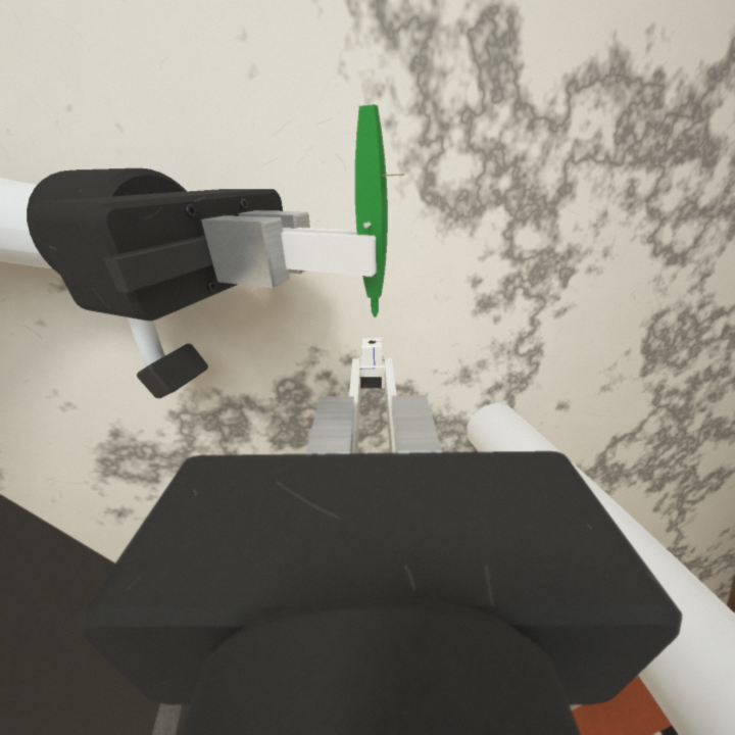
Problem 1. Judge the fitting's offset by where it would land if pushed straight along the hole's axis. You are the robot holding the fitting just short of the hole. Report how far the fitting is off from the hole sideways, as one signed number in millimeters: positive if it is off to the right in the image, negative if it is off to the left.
+2 mm

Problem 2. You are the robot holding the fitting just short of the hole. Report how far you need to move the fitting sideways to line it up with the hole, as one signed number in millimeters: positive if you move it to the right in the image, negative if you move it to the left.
-2 mm

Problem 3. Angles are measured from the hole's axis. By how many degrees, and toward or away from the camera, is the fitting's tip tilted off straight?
2 degrees, away from the camera.
